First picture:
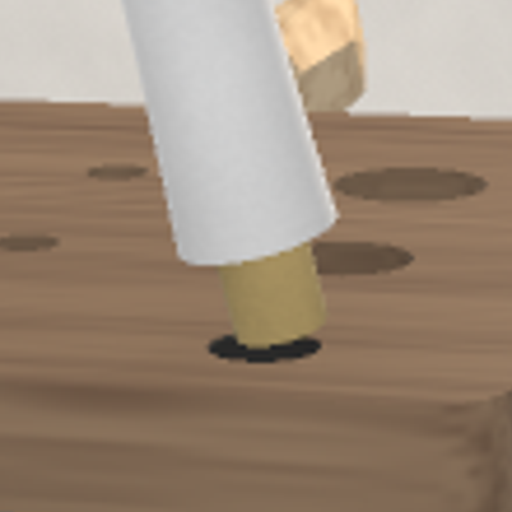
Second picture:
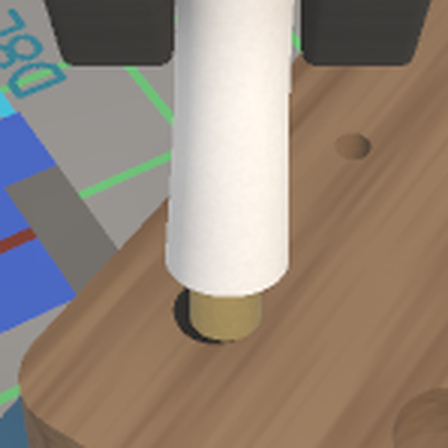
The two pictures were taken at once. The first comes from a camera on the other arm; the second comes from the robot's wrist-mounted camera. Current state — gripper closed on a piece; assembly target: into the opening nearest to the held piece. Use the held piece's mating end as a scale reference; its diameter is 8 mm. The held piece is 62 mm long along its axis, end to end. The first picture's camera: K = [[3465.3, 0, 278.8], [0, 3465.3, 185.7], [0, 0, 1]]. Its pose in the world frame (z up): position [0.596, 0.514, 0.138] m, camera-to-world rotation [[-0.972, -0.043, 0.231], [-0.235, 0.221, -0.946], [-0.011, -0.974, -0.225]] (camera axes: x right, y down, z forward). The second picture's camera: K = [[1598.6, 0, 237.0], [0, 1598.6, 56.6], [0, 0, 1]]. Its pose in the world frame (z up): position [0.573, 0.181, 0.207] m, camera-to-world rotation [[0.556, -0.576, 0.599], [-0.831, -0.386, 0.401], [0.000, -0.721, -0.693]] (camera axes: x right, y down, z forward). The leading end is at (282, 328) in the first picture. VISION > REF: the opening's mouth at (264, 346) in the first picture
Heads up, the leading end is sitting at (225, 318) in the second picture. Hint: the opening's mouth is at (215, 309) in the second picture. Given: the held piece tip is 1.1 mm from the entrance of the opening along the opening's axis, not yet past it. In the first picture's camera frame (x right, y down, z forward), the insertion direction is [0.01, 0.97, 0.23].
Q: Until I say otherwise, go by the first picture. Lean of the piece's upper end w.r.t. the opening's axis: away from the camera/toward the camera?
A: toward
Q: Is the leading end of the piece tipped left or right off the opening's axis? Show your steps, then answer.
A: Leading end at (282, 328)
20 mm back along its center line: (223, 104)
If it were straight, that would be at (279, 94)
The difference has a component of 56.5 px left
At about 12.17 px/mm, that's 56.5 / 12.17 = 4.6 mm
Its upper end leans asin(4.6 / 20) = 13° that way, so its leading end points right
Final answer: right
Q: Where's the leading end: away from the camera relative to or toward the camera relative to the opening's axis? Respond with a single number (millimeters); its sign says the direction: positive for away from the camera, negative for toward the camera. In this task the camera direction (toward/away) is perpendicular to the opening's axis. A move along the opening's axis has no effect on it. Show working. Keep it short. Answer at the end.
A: The first picture: leading end at (282, 328), opening at (264, 346)
The second picture: leading end at (225, 318), opening at (215, 309)
Let g be the gap along the axis, d the offset away from the first picture's camera, and s the offset to the right in the first picture
s ≈ 1.5 mm
In the first picture it looks 1.5 mm out along the axis: 0.96 g + 0.27 d = 1.5
In the second picture it looks 1.0 mm across the axis (right is positive): 0.93 d - 0.36 s = 1.0
Solving: g = 1.1 mm, d = 1.7 mm
Final answer: +1.7
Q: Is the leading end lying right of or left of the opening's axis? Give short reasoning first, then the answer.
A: Leading end at (282, 328), opening at (264, 346)
Gap along the axis ≈ 1.1 mm
Pushed straight in, it lands at (282, 340)
Its miss has a component of 18.5 px right
Scale that way ≈ 11.99 px/mm
Offset = 18.5 / 11.99 = 1.5 mm
Final answer: right
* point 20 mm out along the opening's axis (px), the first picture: (261, 111)
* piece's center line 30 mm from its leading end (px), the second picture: (231, 90)
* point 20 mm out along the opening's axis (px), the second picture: (213, 193)
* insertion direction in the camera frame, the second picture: [0.00, 0.72, 0.69]
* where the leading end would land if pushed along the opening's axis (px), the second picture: (225, 324)
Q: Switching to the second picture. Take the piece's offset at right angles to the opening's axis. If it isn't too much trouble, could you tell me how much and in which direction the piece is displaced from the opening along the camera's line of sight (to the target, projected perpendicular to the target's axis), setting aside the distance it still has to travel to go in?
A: 2.1 mm toward the camera
